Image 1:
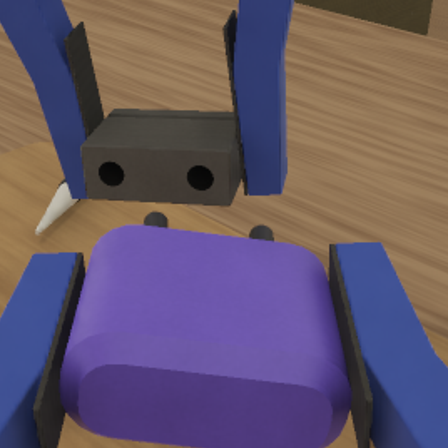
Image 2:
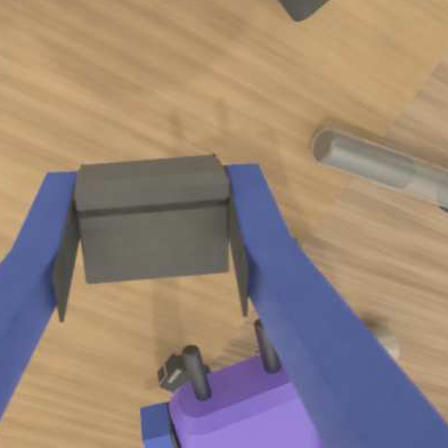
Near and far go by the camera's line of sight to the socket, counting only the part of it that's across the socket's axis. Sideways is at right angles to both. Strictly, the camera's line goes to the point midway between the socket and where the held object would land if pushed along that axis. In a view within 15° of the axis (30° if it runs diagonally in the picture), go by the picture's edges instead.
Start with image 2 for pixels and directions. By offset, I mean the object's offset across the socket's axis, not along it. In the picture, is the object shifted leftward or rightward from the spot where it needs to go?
It's shifted rightward.
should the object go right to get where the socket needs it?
no
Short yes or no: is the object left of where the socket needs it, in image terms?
No
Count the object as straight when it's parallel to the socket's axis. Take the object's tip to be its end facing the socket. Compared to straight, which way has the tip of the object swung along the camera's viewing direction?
Toward the camera
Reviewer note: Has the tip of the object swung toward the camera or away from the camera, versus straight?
The tip has swung 2° toward the camera.
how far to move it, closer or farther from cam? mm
closer, 1.2 mm
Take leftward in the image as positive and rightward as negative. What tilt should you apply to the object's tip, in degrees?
-11°
